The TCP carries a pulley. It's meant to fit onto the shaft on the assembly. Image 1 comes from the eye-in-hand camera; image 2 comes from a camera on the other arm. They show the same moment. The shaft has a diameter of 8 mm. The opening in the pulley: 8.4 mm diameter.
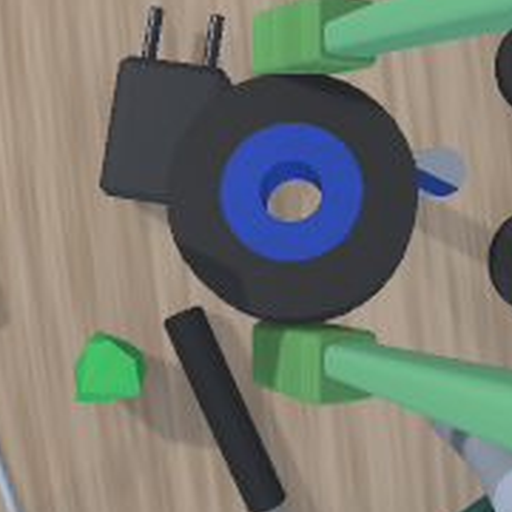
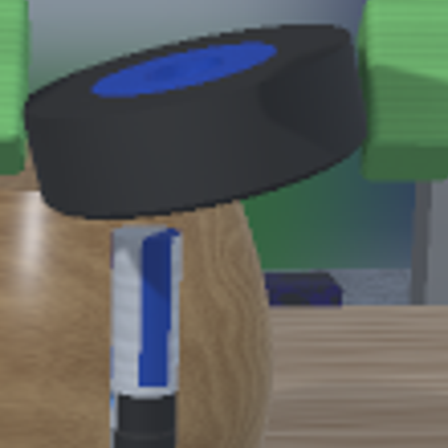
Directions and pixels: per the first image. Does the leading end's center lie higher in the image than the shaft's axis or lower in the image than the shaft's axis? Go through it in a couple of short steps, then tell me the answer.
Leading end at [296, 207], shaft at [441, 171]
Gap along the axis ≈ 11.6 mm
Pushed straight on, it lands at [296, 207]
Its miss has a component of 36.4 px down in the image
Scale that way ≈ 6.39 px/mm
Offset = 36.4 / 6.39 = 5.7 mm
=> lower

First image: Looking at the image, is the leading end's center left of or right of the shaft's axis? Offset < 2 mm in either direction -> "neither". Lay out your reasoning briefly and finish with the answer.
Leading end at [296, 207], shaft at [441, 171]
Gap along the axis ≈ 11.6 mm
Pushed straight on, it lands at [296, 207]
Its miss has a component of 144.7 px left
Scale that way ≈ 6.35 px/mm
Offset = 144.7 / 6.35 = 22.8 mm
=> left

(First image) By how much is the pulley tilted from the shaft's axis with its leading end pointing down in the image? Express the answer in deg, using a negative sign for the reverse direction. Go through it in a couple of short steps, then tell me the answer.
Leading end at [296, 207]
10 mm back along its center line: [291, 191]
If it were straight, that would be at [295, 208]
The difference has a component of 17.1 px up in the image
At about 7.47 px/mm, that's 17.1 / 7.47 = 2.3 mm
Its tail end leans asin(2.3 / 10) = 13° that way, so its leading end points down in the image
=> 13

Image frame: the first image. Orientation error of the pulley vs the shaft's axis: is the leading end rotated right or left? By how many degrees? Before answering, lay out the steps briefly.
Leading end at [296, 207]
10 mm back along its center line: [291, 191]
If it were straight, that would be at [295, 208]
The difference has a component of 4.6 px left
At about 7.47 px/mm, that's 4.6 / 7.47 = 0.6 mm
Its tail end leans asin(0.6 / 10) = 3° that way, so its leading end points right
=> right, 3°
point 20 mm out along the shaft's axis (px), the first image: [462, 166]
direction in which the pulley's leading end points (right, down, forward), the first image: [0.11, 0.23, 0.97]
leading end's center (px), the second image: [204, 168]
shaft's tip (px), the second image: [147, 232]
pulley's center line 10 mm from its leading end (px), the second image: [184, 74]
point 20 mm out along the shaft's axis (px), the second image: [150, 60]
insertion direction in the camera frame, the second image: [0.00, 0.97, 0.23]
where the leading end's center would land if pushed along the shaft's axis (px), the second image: [201, 277]

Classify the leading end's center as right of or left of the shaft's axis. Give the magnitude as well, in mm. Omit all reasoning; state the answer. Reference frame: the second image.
right, 6.1 mm

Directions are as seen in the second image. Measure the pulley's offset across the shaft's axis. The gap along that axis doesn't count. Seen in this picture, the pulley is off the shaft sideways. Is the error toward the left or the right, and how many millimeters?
Toward the right, 6.1 mm
